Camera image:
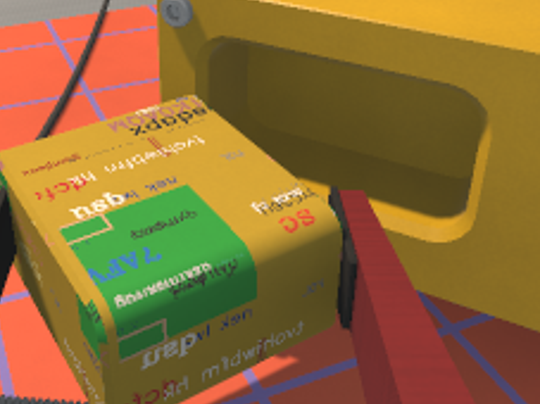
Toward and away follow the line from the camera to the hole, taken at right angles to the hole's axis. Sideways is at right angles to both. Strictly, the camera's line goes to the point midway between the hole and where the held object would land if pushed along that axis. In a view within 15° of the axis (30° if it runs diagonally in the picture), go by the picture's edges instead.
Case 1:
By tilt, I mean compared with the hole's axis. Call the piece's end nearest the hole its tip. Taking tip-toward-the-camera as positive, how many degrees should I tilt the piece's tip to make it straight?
-17 degrees
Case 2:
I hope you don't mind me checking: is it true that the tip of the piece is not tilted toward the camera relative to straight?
No
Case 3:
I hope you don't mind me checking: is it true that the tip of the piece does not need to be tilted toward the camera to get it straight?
Yes
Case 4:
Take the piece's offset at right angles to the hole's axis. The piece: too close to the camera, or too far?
Too far
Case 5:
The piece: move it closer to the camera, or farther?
Closer
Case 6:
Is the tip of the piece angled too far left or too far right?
Too far right
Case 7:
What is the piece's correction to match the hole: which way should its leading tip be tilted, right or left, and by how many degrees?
Left, 26 degrees
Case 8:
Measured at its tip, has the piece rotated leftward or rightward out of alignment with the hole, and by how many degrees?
Rightward, 26°
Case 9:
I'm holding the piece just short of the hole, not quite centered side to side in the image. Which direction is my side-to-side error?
Leftward.
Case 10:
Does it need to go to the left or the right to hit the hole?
right
